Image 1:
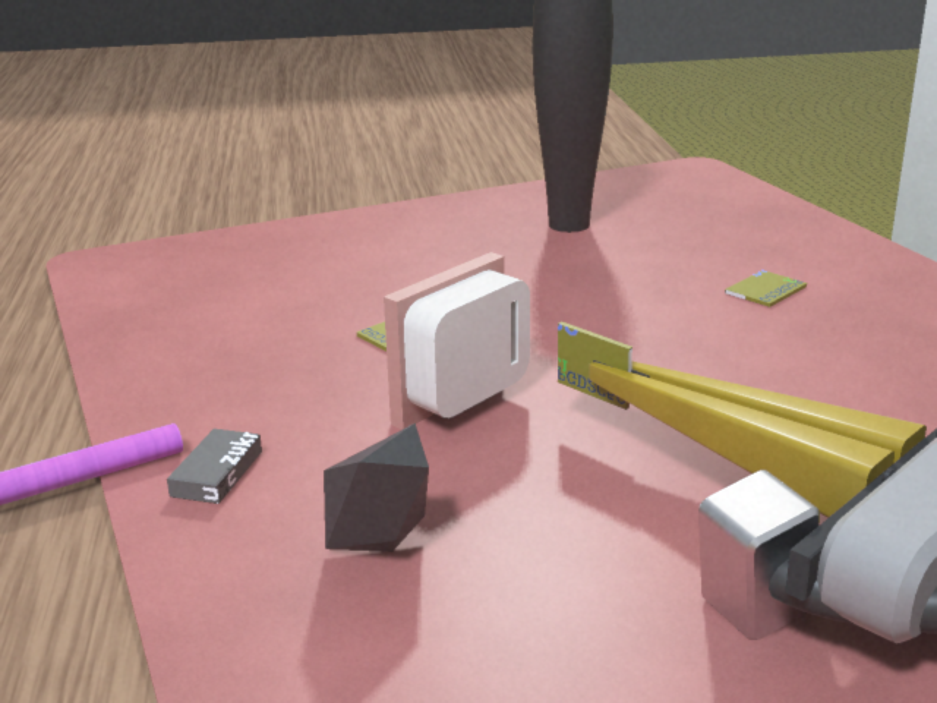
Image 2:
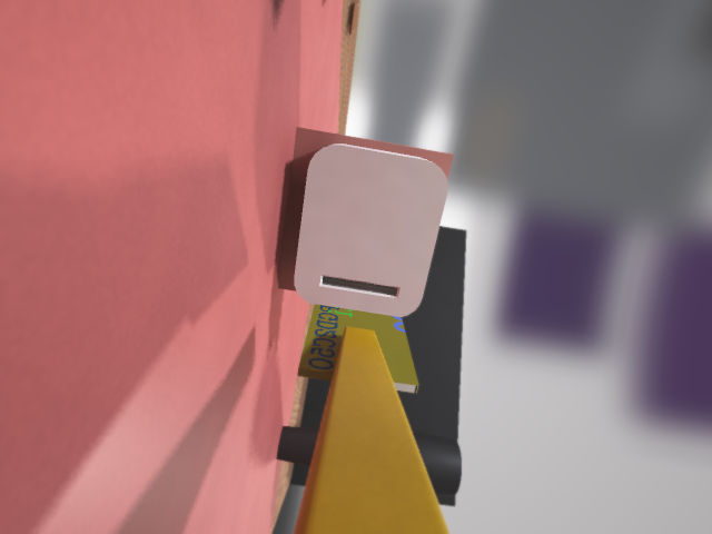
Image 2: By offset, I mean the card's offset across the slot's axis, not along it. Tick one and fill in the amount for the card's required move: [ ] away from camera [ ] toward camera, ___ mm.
Away from camera, 1 mm
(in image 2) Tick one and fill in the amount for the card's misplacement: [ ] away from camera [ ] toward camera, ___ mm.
Toward camera, 1 mm
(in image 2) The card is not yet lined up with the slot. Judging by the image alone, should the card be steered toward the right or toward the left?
Toward the right
